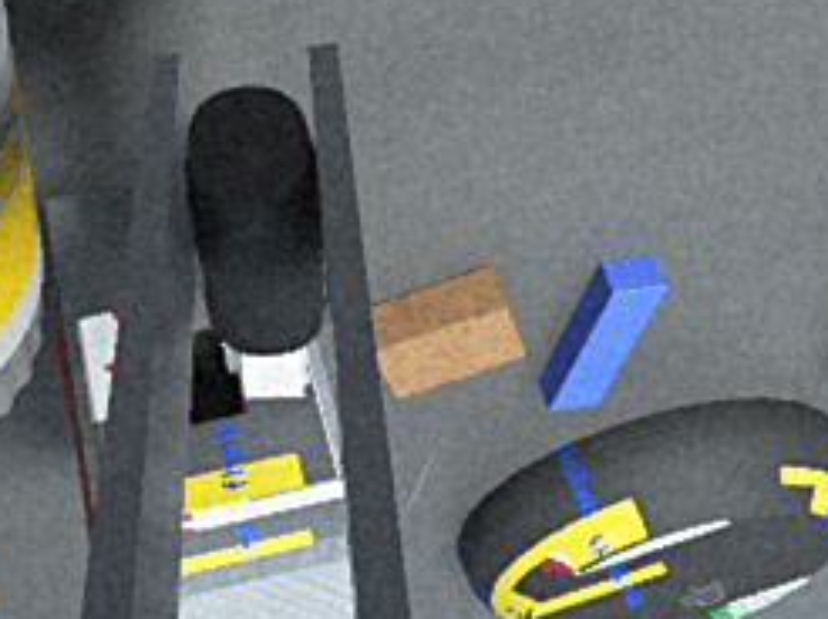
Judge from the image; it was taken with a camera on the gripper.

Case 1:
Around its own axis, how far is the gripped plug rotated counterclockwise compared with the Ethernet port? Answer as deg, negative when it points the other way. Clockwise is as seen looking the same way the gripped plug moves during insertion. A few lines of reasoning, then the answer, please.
Across its tip, its midline runs from (237, 352) to (309, 348)
Matched to the Ethernet port, that would run from (238, 358) to (308, 342)
So it's rolled about 10° clockwise
So: -10

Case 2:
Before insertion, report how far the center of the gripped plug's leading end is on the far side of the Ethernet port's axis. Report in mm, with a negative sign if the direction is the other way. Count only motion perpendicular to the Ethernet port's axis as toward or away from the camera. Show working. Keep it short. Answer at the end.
Tip at (273, 350), Ethernet port at (208, 375)
Gap along the axis ≈ 3.3 mm
Pushed straight in, it lands at (275, 363)
Its miss has a component of 0.9 px away from the camera
Scale that way ≈ 7.58 px/mm
Offset = 0.9 / 7.58 = 0.1 mm
So: +0.1

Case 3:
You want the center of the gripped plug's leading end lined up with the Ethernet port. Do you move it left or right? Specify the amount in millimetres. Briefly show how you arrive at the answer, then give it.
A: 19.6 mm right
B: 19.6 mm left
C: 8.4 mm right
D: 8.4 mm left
Tip at (273, 350), Ethernet port at (208, 375)
Gap along the axis ≈ 3.3 mm
Pushed straight in, it lands at (275, 363)
Its miss has a component of 68.2 px right
Scale that way ≈ 8.11 px/mm
Offset = 68.2 / 8.11 = 8.4 mm
So: D

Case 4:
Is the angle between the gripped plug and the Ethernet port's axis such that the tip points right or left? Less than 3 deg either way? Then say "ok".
ok

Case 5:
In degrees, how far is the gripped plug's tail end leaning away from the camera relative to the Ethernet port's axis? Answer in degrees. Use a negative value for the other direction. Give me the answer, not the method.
-3

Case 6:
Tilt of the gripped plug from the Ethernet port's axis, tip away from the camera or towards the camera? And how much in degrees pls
Away, 3 deg
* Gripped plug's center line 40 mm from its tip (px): (253, 190)
